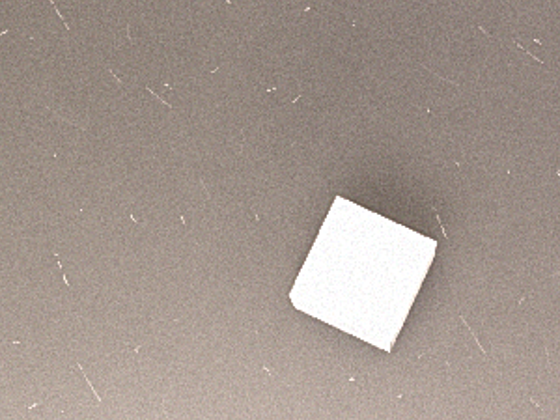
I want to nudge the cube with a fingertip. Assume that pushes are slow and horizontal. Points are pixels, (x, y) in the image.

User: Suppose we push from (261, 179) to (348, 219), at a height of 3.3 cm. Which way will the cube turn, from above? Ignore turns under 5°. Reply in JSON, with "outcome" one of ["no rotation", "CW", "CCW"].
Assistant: {"outcome": "CW"}
